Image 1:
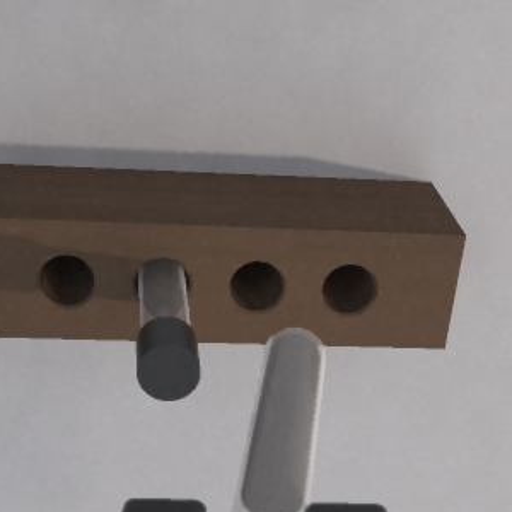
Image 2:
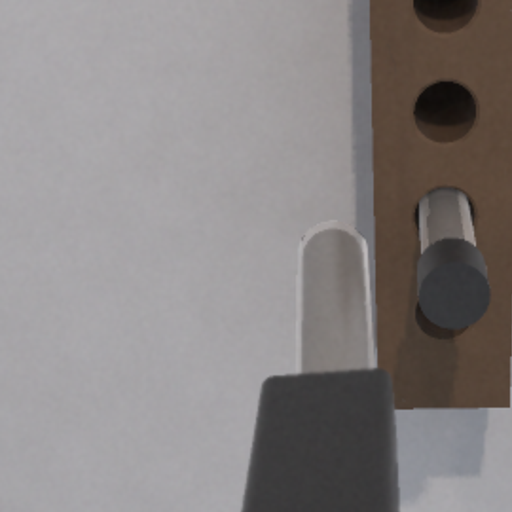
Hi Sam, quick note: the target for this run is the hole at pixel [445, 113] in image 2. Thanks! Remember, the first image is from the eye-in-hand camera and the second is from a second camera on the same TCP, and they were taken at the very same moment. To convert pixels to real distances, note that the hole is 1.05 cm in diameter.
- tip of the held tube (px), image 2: (332, 248)
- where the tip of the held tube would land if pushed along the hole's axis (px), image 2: (345, 125)
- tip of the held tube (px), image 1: (295, 352)
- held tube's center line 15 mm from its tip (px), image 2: (334, 315)
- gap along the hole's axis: 59.3 mm
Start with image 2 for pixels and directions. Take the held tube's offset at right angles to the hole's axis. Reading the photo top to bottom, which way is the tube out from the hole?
Toward the bottom
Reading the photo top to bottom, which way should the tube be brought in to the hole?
Toward the top
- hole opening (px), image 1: (256, 287)
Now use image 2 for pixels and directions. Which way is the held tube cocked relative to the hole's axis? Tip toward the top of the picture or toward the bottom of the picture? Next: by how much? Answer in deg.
up, 11.4 deg
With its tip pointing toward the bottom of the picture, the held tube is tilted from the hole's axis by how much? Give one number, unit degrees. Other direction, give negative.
-11.4
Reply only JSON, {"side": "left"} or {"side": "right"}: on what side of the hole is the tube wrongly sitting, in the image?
{"side": "left"}
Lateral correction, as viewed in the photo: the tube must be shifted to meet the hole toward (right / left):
Right
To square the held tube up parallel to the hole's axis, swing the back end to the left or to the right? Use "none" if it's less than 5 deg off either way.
none
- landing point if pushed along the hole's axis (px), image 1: (255, 204)
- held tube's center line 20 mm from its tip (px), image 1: (283, 426)
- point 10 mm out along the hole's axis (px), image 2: (447, 129)
